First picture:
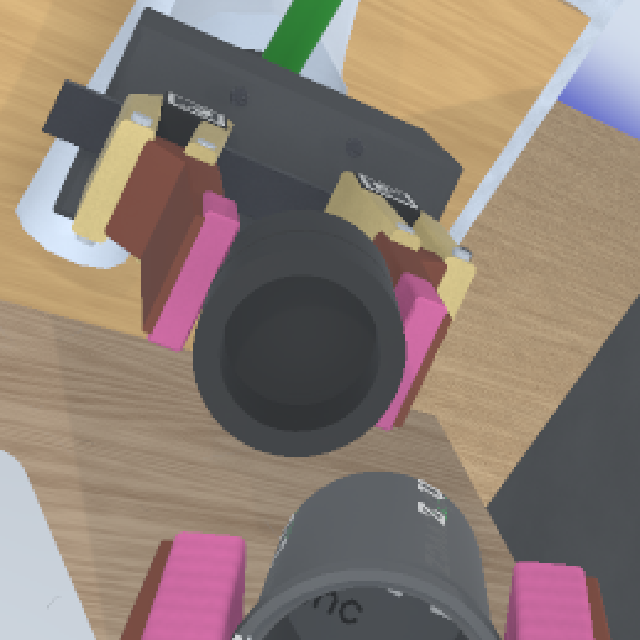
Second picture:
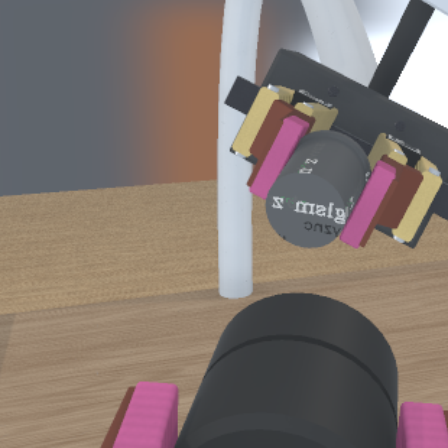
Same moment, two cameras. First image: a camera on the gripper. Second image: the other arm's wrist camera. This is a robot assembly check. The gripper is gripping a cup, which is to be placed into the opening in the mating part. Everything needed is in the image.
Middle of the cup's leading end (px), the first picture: (378, 575)
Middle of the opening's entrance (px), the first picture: (300, 354)
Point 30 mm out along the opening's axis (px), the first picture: (298, 423)
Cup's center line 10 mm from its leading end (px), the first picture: (374, 618)
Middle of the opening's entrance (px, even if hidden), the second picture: (305, 374)
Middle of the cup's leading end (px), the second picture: (305, 210)
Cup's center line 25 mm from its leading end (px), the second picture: (325, 176)
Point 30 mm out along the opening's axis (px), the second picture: (323, 289)
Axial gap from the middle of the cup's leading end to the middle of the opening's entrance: 67.4 mm
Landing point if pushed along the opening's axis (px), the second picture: (256, 361)
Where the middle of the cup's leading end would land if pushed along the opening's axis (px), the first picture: (355, 370)
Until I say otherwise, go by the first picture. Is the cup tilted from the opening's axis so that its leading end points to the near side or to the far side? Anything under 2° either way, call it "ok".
Far side
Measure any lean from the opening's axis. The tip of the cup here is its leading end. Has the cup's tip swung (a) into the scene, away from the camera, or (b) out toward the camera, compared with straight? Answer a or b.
a
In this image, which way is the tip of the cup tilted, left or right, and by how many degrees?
Right, 5 degrees
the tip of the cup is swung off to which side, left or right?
right
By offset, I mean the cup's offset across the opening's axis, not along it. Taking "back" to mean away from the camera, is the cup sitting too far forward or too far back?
too far back
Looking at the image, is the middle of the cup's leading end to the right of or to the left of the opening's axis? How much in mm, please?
Right, 9.1 mm
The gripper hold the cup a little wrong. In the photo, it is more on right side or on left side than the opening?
Right side
